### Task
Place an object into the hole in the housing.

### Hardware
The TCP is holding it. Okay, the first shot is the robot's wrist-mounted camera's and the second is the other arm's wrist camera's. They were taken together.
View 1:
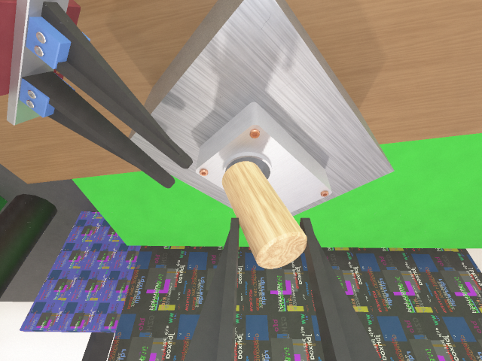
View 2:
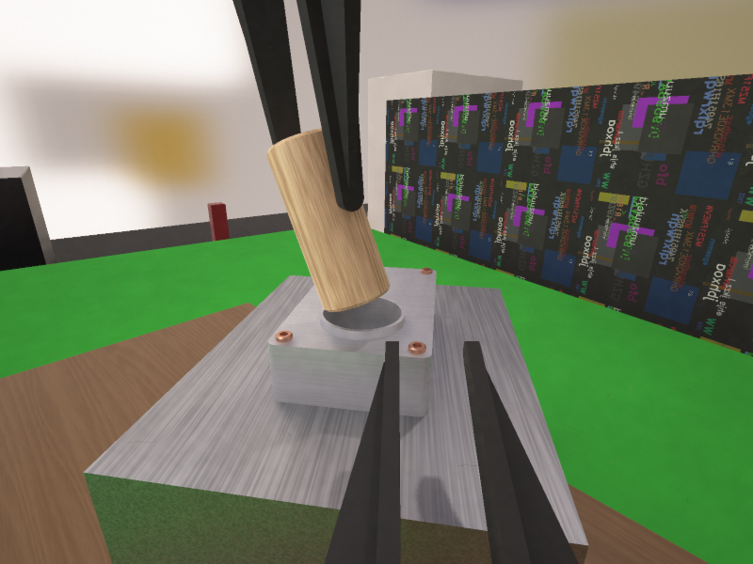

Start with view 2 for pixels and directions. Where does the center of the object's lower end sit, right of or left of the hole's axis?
left
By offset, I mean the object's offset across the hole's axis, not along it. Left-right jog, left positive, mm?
-1.9 mm
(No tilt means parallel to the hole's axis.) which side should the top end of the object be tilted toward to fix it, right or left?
right
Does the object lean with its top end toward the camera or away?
away
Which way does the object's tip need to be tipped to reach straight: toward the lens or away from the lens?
Away from the lens, by 11°.
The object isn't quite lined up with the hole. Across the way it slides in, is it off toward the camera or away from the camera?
toward
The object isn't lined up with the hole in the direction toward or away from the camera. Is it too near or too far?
Too near
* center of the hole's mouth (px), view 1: (247, 173)
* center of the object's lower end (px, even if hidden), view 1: (240, 177)
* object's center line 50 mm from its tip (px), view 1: (271, 232)
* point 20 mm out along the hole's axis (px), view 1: (248, 195)
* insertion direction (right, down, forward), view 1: [0.01, -0.77, 0.64]
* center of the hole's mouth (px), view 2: (362, 311)
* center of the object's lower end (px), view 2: (357, 299)
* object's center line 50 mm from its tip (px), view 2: (314, 177)
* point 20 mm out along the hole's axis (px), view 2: (362, 266)
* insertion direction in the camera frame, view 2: [-0.01, 0.94, 0.35]
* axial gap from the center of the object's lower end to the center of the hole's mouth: 8.7 mm
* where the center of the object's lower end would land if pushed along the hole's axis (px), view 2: (357, 319)
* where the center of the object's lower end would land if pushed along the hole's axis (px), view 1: (240, 168)
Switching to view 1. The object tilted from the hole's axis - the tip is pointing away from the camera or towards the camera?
away
